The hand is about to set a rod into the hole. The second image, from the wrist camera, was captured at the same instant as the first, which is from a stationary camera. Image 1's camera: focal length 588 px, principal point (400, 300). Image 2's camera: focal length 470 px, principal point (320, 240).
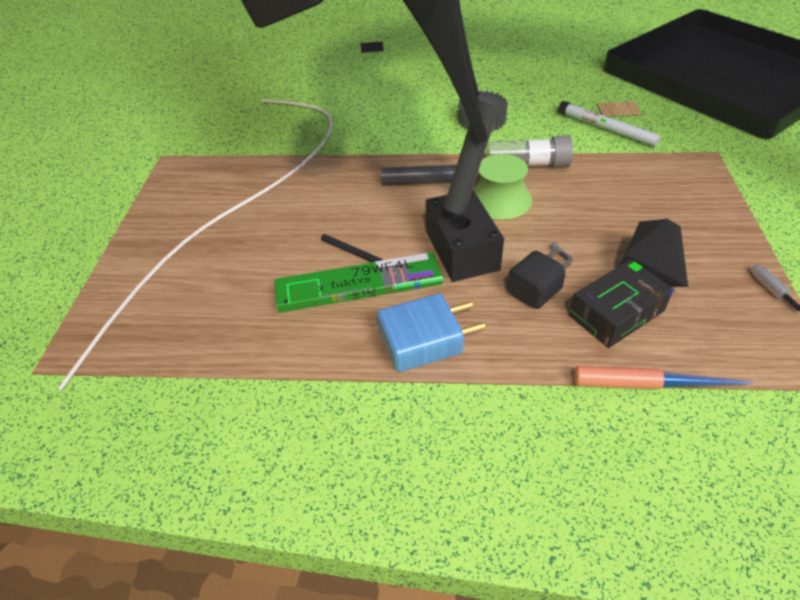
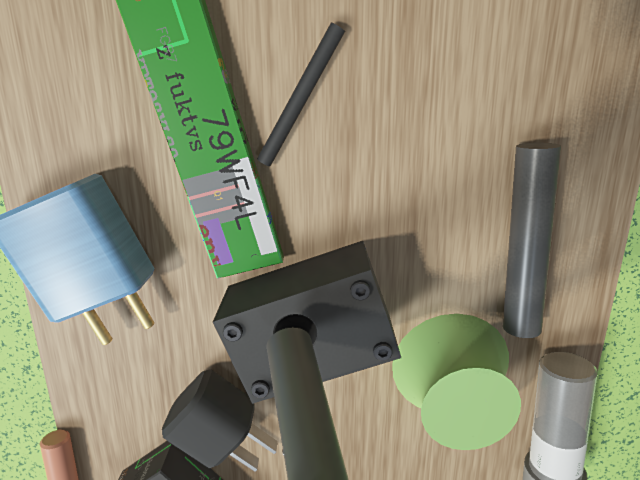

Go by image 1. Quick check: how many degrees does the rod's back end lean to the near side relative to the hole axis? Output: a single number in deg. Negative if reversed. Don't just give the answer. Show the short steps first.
If it were straight, the rod would be seen about 52° from end-on
It's seen about 66° from end-on
Its back end leans 66 - 52 = 14° to the far side, so its tip points to the near side
=> -14

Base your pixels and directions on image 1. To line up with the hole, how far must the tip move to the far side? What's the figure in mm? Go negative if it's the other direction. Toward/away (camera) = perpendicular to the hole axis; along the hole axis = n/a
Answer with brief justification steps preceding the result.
Image 1: tip at (454, 208), hole at (459, 221)
Image 2: tip at (289, 344), hole at (295, 333)
Let g be the gap along the axis, d the offset away from image 1's camera, and s the offset to the right in image 1
s ≈ -3.7 mm
In image 1 it looks 8.8 mm out along the axis: 0.77 g + 0.63 d = 8.8
In image 2 it looks -1.9 mm across the axis (right is positive): 1.0 d + 0.07 s = -1.9
Solving: g = 12.8 mm, d = -1.6 mm
=> 1.6

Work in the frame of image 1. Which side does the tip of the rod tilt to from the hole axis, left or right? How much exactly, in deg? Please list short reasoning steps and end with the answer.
Tip at (454, 208)
50 mm back along its center line: (477, 137)
If it were straight, that would be at (456, 142)
The difference has a component of 21.0 px right
At about 1.65 px/mm, that's 21.0 / 1.65 = 12.7 mm
Its back end leans asin(12.7 / 50) = 15° that way, so its tip points left
=> 15 deg left
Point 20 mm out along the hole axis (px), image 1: (460, 198)
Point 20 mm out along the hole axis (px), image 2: (292, 367)
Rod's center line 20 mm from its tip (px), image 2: (300, 395)
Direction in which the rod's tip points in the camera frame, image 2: [-0.21, -0.56, 0.80]
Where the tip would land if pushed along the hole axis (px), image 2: (291, 324)
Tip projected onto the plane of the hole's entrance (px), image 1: (454, 223)
